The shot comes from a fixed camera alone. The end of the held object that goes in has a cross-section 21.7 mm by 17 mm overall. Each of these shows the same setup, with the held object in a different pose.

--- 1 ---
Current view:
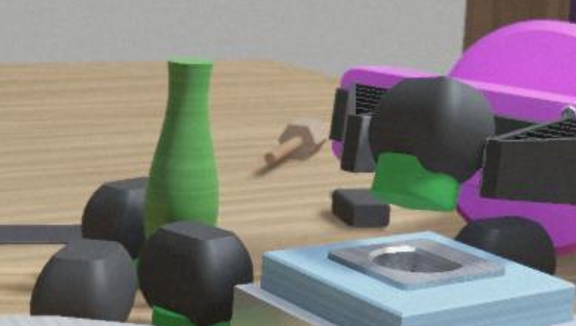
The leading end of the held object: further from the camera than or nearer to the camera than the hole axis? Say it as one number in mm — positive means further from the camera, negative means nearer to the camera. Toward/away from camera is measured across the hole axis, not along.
-1.8
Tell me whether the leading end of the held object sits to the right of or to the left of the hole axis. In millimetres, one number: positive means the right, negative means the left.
-2.0
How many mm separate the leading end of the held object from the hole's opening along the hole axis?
14.1 mm

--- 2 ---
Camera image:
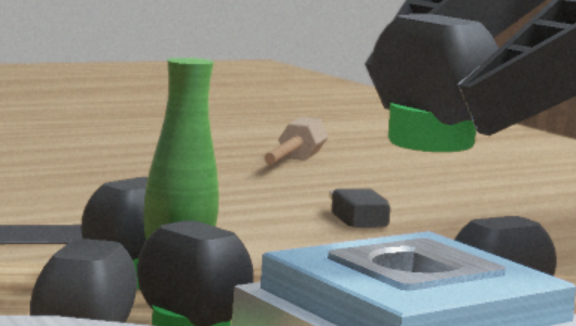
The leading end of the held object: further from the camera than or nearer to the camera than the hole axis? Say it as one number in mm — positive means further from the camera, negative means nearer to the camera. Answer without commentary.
1.3
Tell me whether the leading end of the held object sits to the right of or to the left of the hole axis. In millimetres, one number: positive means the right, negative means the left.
1.6
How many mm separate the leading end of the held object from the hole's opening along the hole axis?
28.9 mm

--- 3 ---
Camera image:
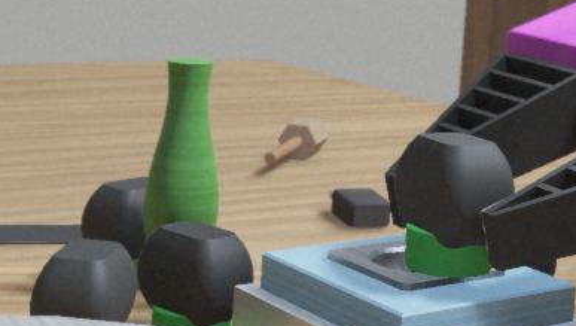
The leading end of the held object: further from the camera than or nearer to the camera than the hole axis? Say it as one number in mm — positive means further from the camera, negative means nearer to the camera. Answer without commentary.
-11.6
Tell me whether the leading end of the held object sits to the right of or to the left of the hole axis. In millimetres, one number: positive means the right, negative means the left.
8.2
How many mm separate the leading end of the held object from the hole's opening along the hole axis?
1.8 mm

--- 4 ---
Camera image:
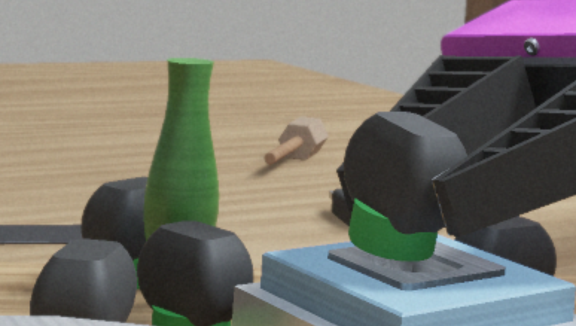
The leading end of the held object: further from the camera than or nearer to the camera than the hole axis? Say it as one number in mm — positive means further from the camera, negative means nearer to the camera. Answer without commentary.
-5.0
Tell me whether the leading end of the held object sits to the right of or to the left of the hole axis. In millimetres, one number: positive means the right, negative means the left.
-6.4
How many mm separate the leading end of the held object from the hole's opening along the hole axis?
4.4 mm

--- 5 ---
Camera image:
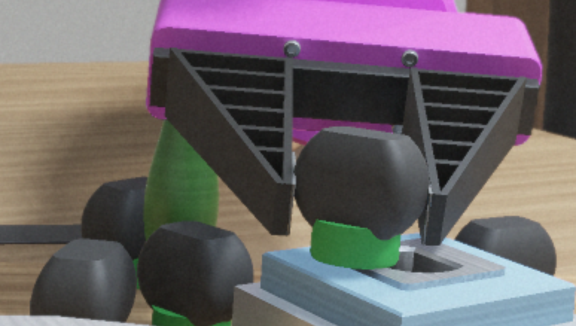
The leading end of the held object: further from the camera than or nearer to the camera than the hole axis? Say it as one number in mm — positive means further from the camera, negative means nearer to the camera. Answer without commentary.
-5.0
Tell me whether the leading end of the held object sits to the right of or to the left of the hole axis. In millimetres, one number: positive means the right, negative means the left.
-15.3
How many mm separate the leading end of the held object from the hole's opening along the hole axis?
0.5 mm

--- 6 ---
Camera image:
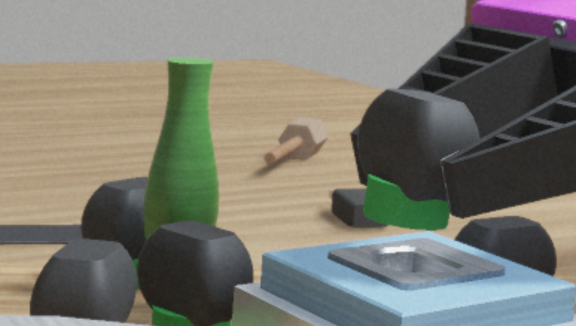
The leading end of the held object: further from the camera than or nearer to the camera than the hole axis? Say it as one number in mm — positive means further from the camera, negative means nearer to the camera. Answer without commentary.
-2.5
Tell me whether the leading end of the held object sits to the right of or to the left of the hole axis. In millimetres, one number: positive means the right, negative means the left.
-3.2
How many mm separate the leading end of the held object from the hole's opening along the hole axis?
10.2 mm

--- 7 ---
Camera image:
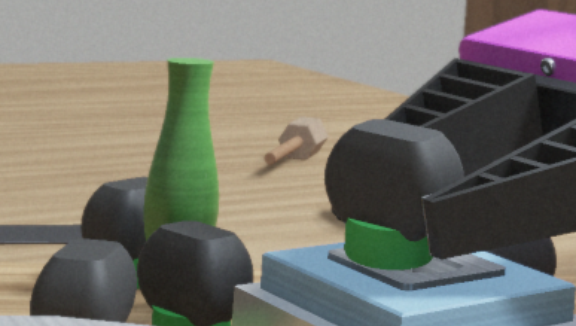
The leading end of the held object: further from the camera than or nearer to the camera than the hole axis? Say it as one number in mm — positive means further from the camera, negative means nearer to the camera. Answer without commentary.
-10.0
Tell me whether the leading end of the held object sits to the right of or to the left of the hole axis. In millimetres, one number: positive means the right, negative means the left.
-6.7
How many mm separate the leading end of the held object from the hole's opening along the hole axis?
3.3 mm

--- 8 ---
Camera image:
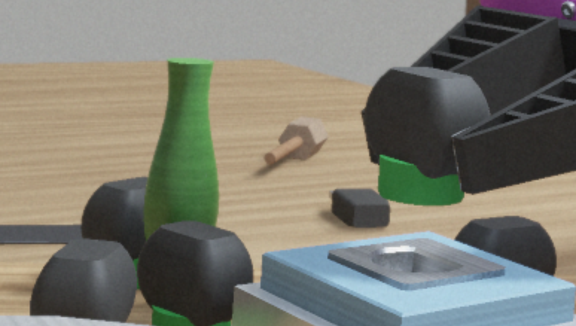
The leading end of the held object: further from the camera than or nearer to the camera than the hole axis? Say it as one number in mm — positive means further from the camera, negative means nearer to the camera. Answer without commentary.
0.0
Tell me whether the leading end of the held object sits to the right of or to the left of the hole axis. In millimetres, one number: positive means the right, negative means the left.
0.0
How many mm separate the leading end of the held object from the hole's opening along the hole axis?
15.7 mm
